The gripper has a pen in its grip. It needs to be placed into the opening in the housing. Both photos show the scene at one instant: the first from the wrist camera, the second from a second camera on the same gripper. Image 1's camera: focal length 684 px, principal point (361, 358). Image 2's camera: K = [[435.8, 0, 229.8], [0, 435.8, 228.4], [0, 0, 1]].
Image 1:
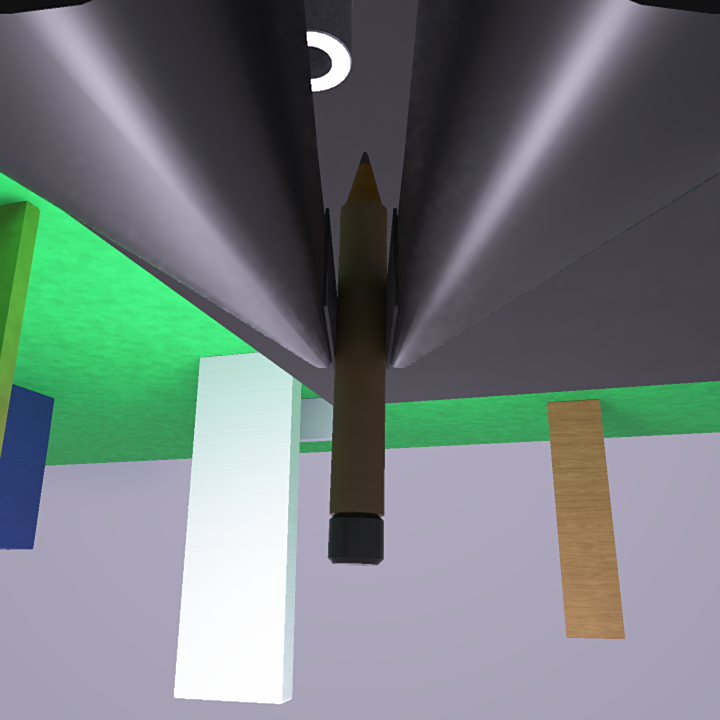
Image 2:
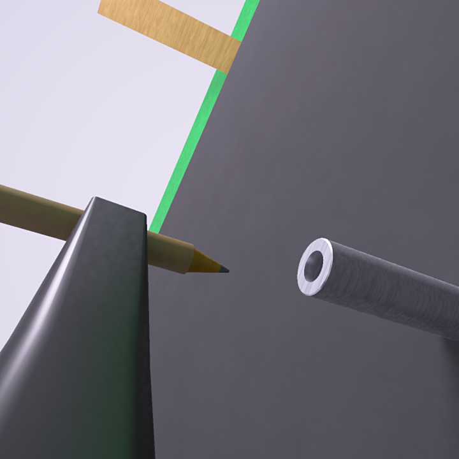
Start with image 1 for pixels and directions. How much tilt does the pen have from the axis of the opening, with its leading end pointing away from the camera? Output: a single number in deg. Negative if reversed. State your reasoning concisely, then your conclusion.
If it were straight, the pen would be seen about 56° from end-on
It's seen about 54° from end-on
Its rear end leans 56 - 54 = 2° toward the camera, so its leading end points away from the camera
Answer: 2
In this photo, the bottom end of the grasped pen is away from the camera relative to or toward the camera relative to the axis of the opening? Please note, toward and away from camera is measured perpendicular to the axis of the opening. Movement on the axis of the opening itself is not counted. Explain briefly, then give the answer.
Image 1: leading end at (365, 153), opening at (308, 63)
Image 2: leading end at (228, 271), opening at (313, 266)
Let g be the gap along the axis, d the offset away from image 1's camera, and s the offset to the right in image 1
s ≈ 13.2 mm
In image 1 it looks 17.7 mm out along the axis: 0.76 g + 0.65 d - 0.03 s = 17.7
In image 2 it looks 10.6 mm across the axis (down is positive): -0.69 d + 0.72 s = 10.6
Solving: g = 25.2 mm, d = -1.6 mm
Answer: Toward
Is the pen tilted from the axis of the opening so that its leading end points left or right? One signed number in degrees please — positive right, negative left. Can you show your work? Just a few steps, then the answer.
Leading end at (365, 153)
50 mm back along its center line: (360, 366)
If it were straight, that would be at (365, 368)
The difference has a component of 5.4 px left
At about 5.01 px/mm, that's 5.4 / 5.01 = 1.1 mm
Its rear end leans asin(1.1 / 50) = 1° that way, so its leading end points right
Answer: 1
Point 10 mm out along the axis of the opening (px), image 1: (307, 98)
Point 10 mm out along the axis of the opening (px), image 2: (288, 257)
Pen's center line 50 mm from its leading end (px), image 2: (78, 226)
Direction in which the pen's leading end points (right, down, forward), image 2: [0.88, 0.30, 0.36]
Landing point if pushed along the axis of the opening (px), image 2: (292, 291)
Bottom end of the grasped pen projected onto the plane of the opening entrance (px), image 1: (365, 59)
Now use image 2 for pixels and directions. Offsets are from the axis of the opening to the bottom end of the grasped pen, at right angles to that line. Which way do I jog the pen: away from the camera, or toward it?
toward
